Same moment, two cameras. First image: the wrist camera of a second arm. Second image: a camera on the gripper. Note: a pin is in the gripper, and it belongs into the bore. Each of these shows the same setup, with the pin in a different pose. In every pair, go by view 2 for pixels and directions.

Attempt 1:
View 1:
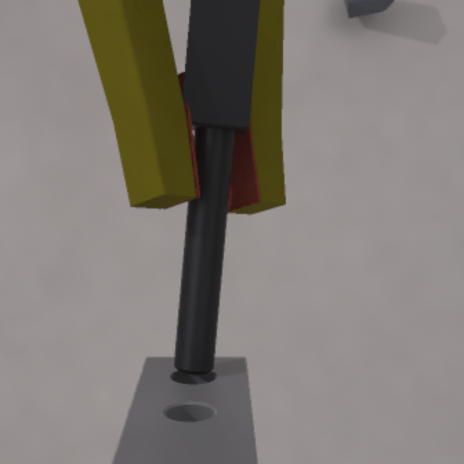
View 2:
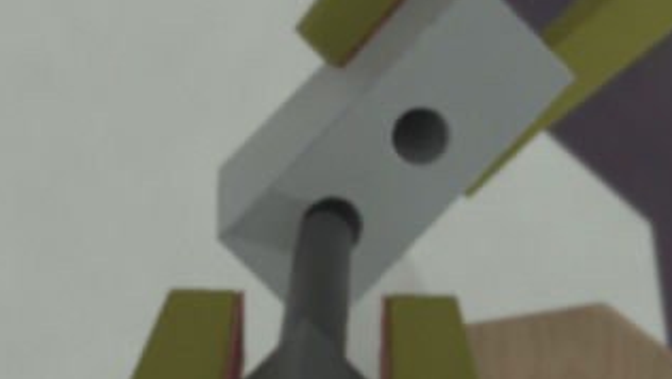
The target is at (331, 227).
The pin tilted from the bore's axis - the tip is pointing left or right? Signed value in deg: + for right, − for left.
7
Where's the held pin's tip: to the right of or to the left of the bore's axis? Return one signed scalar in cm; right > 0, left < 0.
-0.13
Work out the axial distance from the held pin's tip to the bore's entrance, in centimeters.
0.05 cm

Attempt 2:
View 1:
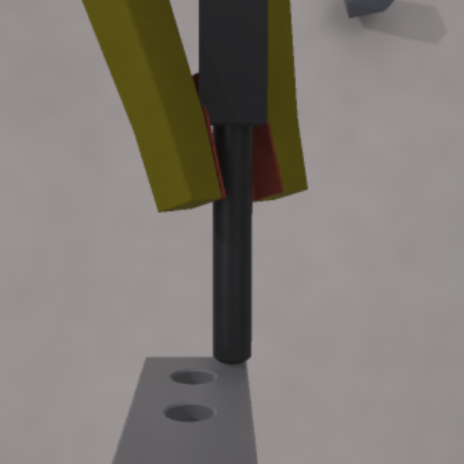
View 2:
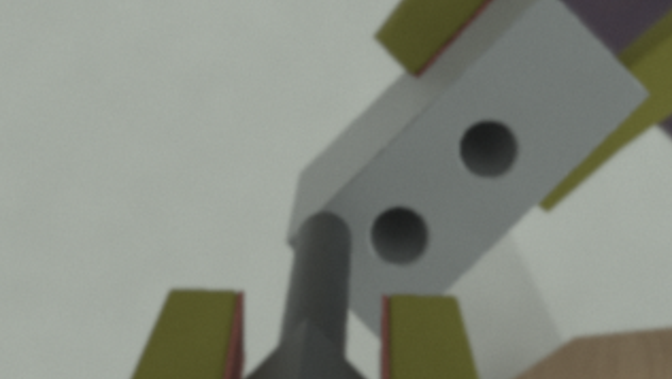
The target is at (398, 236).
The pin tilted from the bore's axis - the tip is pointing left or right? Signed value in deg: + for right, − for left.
0
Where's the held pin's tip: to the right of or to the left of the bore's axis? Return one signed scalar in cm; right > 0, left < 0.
-1.05
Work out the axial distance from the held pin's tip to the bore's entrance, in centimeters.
0.10 cm

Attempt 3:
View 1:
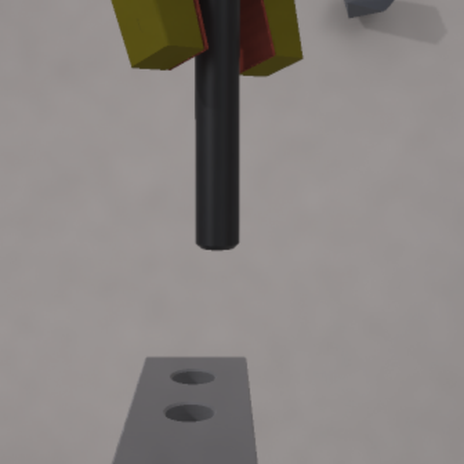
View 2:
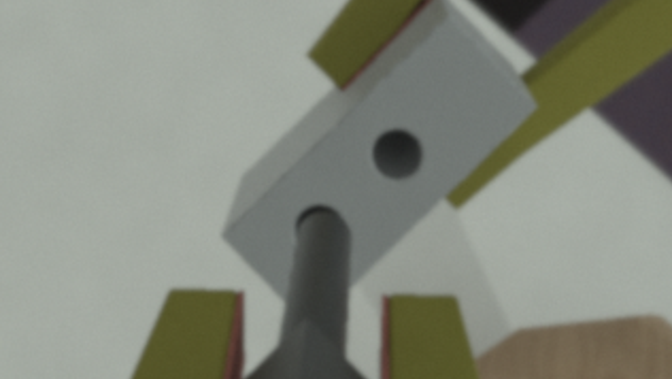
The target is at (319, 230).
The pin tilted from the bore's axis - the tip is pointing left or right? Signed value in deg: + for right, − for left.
0
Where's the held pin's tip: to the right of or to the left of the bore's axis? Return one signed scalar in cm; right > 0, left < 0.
0.09
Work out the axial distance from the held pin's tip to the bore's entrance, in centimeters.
2.63 cm

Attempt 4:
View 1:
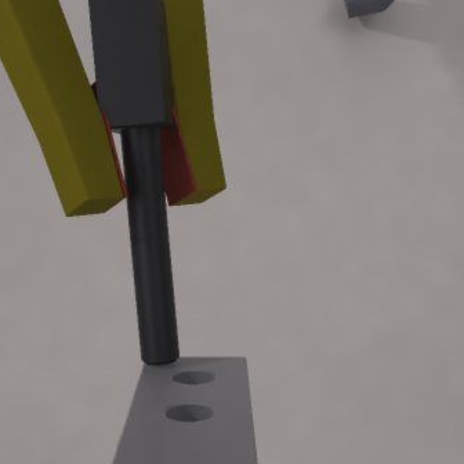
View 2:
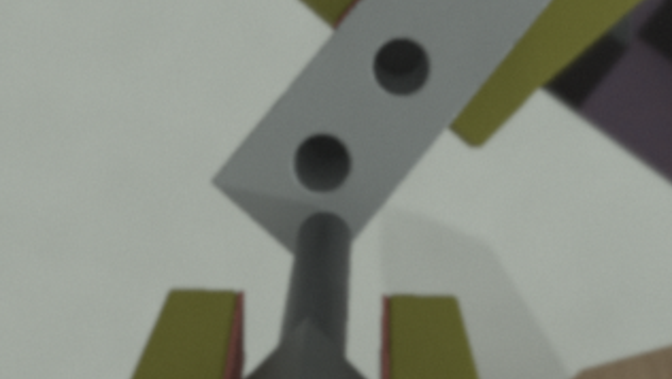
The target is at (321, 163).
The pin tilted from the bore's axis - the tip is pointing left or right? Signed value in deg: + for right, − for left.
-1
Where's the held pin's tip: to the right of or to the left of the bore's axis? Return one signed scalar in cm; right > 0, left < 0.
0.06
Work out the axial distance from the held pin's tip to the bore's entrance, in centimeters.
0.05 cm

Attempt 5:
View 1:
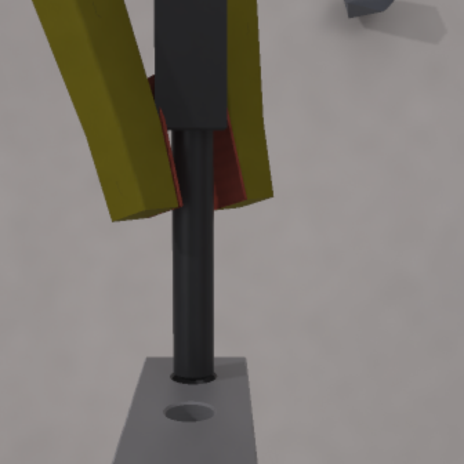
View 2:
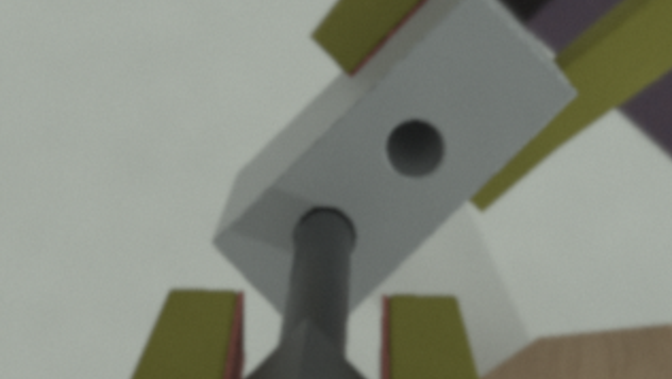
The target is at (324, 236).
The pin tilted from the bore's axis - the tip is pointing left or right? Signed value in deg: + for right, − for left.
0
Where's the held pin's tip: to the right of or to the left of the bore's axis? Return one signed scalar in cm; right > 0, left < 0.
0.00
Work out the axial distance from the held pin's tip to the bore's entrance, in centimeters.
0.02 cm

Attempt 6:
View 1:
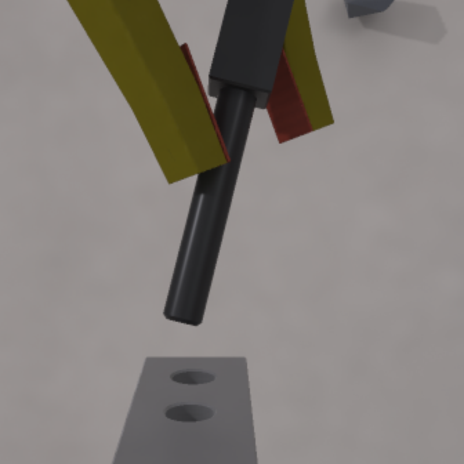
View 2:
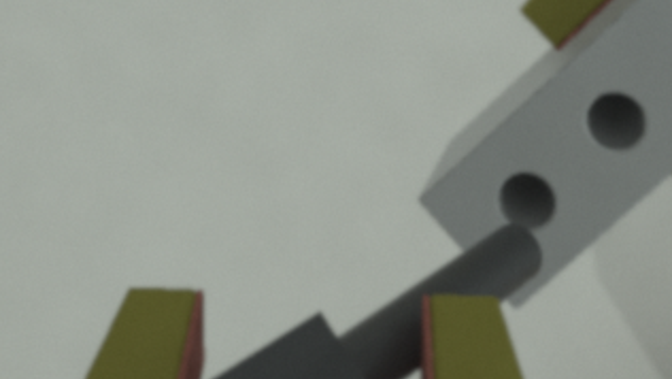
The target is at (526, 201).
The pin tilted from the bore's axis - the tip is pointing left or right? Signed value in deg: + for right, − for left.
19
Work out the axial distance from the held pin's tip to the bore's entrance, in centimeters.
0.99 cm
